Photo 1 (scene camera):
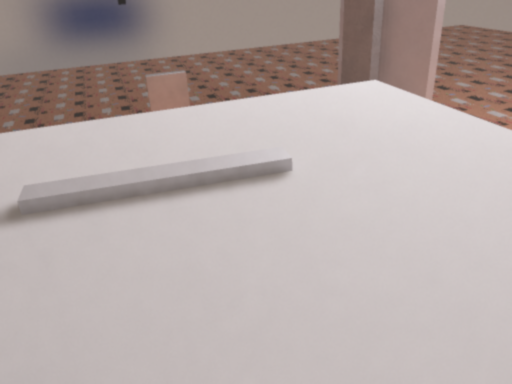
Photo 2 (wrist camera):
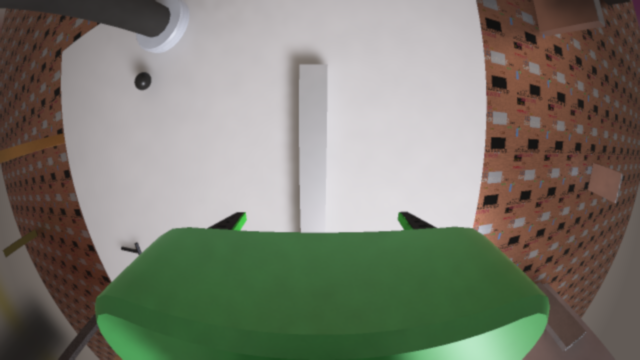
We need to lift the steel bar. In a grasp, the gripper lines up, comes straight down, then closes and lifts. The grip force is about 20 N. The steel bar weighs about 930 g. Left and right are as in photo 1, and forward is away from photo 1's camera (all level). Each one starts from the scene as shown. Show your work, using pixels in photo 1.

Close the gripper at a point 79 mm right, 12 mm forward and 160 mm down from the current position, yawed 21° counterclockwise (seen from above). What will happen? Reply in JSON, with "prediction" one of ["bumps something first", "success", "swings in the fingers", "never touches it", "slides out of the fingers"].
Open fingertips: (206, 154) and (258, 181)
Their height above the table: 7 mm
Way in: clear.
The fingers overlap it by 7 mm from their tips.
Width at the pads: 36 mm
Once gripped, the pads press on it about 20° from head-on.
Weight: about 930 g
Center of mass: (163, 177), 69 mm horizontally from the middle of where it's gripped
That's more twist than the pads can resist.
Answer: {"prediction": "swings in the fingers"}

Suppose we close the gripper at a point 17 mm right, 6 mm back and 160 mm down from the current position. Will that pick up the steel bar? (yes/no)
Open fingertips: (161, 159) and (171, 197)
Their height above the table: 7 mm
Way in: clear.
The fingers overlap it by 7 mm from their tips.
Width at the pads: 32 mm
Once gripped, the pads press on it head-on.
Weight: about 930 g
Center of mass: (163, 177), 3 mm horizontally from the middle of where it's gripped
The pads can hold that.
Answer: yes

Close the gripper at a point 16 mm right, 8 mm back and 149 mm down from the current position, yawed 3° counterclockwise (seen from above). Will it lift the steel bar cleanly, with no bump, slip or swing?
Open fingertips: (157, 151) and (171, 187)
Their height above the table: 18 mm
Way in: clear.
Between the pads: nothing. They close 4 mm short of it.
Answer: No.

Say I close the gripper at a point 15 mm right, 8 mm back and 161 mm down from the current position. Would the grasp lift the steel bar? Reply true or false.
Open fingertips: (159, 161) and (169, 199)
Their height above the table: 6 mm
Way in: clear.
The fingers overlap it by 8 mm from their tips.
Width at the pads: 32 mm
Once gripped, the pads press on it head-on.
Weight: about 930 g
Center of mass: (163, 177), 2 mm horizontally from the middle of where it's gripped
The pads can hold that.
Answer: true

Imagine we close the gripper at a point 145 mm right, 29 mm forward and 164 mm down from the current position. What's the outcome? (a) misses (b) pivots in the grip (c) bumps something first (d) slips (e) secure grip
Open fingertips: (279, 146) and (311, 179)
Their height above the table: 3 mm
Way in: clear.
Between the pads: nothing. They close 5 mm to the side of it.
Answer: a

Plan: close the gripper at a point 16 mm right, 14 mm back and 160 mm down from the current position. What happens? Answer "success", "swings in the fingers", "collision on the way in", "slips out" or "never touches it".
Open fingertips: (159, 162) and (169, 201)
Their height above the table: 7 mm
Way in: clear.
The fingers overlap it by 7 mm from their tips.
Width at the pads: 32 mm
Once gripped, the pads press on it head-on.
Weight: about 930 g
Center of mass: (163, 177), 2 mm horizontally from the middle of where it's gripped
The pads can hold that.
Answer: success
